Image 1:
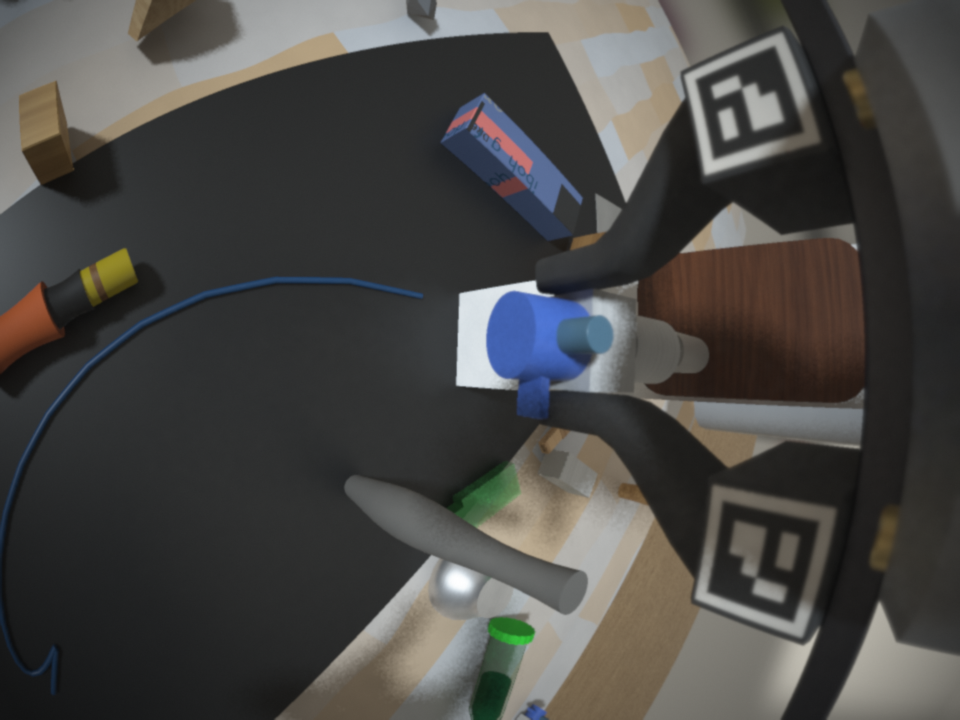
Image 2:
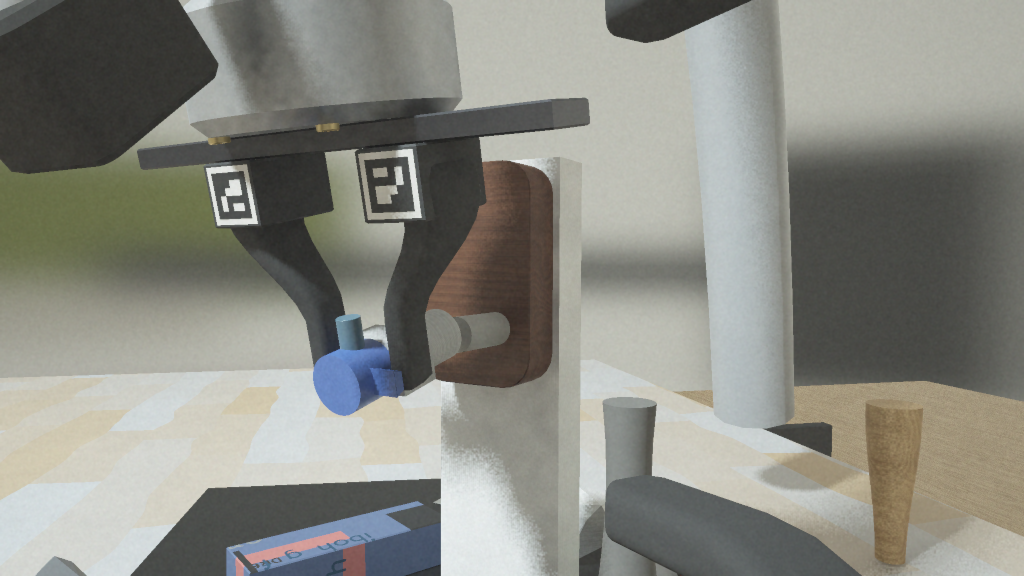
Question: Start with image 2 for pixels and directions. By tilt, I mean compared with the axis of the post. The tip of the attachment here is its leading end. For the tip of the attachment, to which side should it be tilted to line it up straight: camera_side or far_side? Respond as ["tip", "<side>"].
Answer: ["tip", "far_side"]
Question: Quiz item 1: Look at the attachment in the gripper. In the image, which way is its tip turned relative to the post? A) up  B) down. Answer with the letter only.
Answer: A
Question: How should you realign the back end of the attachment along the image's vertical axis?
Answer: Tilt it up
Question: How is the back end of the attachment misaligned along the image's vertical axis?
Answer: Tilted down
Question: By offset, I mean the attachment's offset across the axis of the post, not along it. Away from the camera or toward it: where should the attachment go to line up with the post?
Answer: Away from it
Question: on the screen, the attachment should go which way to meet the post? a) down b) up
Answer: a
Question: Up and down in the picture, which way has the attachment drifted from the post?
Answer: Up
